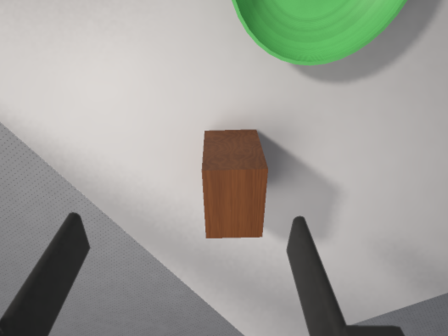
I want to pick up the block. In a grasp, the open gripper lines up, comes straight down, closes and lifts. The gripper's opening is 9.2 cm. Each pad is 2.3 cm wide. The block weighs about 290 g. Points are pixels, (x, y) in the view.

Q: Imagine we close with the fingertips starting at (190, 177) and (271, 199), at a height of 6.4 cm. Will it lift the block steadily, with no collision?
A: Yes.
